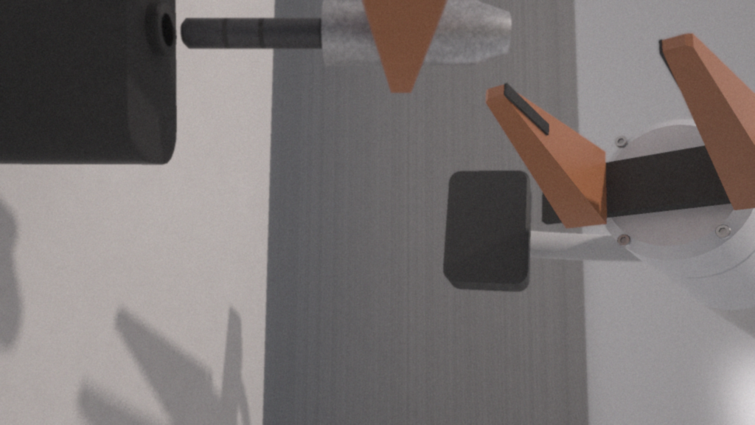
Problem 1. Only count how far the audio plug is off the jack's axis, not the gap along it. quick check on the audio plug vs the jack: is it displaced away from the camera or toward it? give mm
away from the camera, 3.2 mm
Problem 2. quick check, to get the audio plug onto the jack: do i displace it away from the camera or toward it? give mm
toward the camera, 3.2 mm
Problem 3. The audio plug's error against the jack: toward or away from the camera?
Away
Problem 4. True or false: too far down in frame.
True
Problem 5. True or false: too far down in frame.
True
